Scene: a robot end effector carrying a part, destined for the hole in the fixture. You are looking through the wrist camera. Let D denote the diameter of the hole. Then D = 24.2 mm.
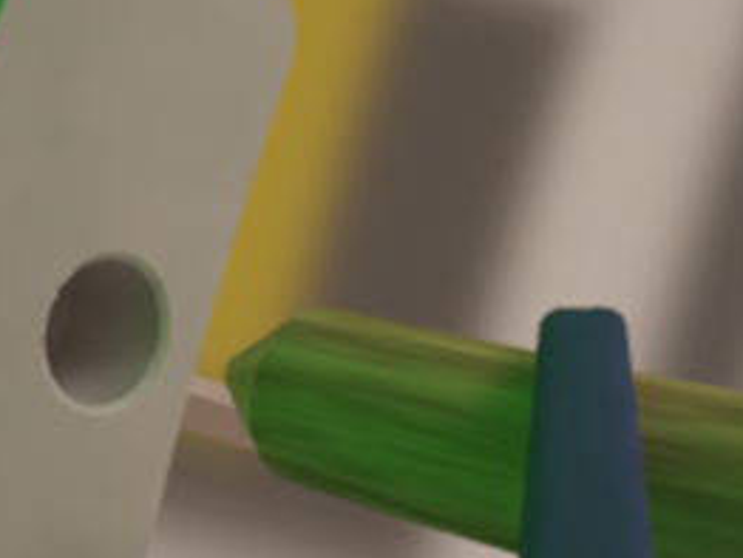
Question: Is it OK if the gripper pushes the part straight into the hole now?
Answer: Yes. It's lined up and straight, so guide it straight in.
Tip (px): (237, 372)
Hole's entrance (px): (109, 334)
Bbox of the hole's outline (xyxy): [48, 259, 165, 408]
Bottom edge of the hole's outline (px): (89, 407)
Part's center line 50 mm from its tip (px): (546, 457)
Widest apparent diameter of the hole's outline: 151 px
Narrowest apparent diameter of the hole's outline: 113 px
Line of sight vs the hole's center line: 39.7°
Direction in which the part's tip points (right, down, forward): [-0.88, -0.15, 0.44]
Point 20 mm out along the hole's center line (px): (191, 359)
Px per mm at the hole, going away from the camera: 4.7
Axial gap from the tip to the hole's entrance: 2.97 cm
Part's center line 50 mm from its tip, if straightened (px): (546, 457)
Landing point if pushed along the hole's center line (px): (109, 334)
